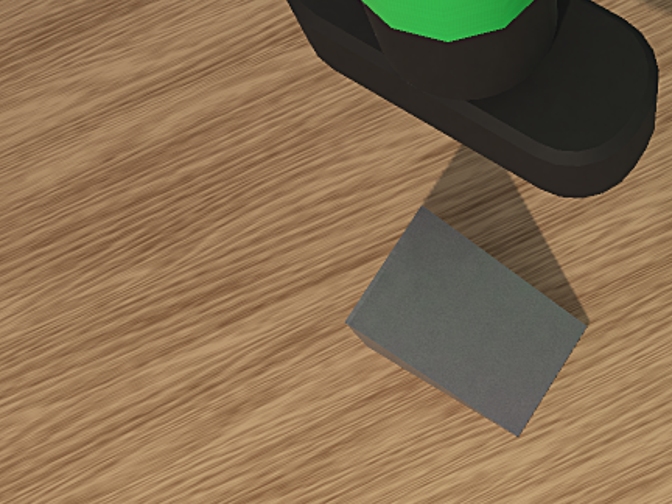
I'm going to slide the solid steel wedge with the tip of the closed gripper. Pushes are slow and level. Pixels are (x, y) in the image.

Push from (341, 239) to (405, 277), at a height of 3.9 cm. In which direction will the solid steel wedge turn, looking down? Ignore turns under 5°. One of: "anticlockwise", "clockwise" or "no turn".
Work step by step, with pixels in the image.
In the image, it goes mostly right.
The center of mass is at (450, 315). Projected to the push's height, it's at (443, 302).
The push's line passes through the center of mass.
Pushing right, through the center of mass, slides it with almost no turn.
Answer: no turn
